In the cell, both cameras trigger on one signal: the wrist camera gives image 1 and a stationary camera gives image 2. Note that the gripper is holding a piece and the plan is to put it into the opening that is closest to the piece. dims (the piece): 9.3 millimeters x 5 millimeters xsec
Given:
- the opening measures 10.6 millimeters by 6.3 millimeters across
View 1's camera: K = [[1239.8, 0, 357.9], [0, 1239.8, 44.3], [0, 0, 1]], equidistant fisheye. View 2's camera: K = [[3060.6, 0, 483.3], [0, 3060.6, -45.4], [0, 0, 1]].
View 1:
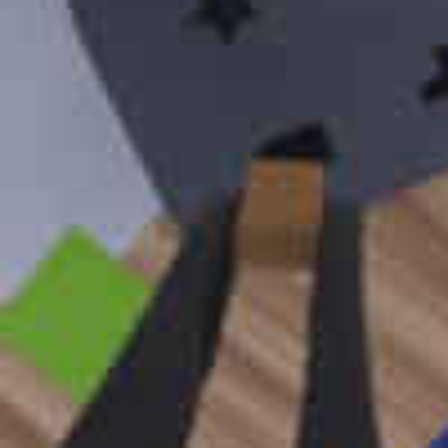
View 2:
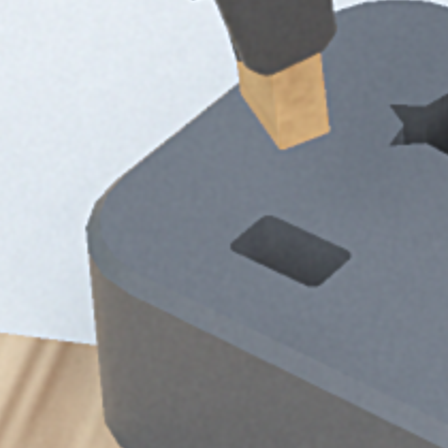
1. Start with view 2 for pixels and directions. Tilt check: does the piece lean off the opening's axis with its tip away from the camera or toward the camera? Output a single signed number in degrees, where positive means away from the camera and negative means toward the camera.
3.6
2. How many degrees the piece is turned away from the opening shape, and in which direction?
28.3° clockwise
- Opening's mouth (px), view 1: (295, 153)
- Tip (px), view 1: (287, 179)
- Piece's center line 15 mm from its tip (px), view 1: (281, 218)
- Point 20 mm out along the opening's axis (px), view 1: (283, 185)
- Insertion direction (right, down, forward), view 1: [0.02, -0.12, 0.99]
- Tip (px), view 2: (284, 111)
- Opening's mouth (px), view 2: (290, 250)
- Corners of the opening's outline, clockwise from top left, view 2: (225, 247), (266, 212), (355, 253), (315, 290)
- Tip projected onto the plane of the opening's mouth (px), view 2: (291, 251)
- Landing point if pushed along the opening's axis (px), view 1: (296, 153)
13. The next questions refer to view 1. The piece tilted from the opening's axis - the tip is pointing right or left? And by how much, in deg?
Left, 1.7°
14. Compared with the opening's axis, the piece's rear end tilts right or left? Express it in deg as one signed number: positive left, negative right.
-1.7
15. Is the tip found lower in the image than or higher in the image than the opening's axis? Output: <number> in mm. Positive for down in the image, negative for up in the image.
0
